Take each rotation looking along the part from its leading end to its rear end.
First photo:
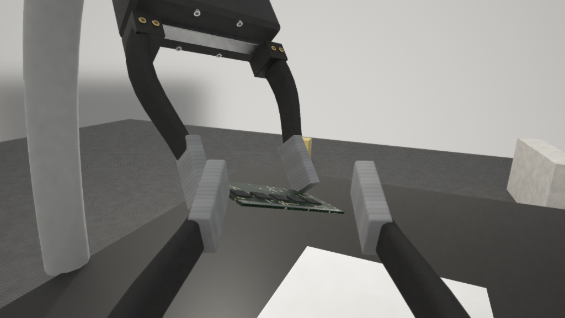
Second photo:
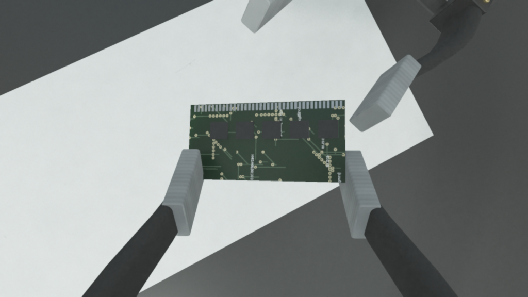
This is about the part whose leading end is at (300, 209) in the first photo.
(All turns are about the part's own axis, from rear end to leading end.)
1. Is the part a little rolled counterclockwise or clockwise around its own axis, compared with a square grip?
Clockwise
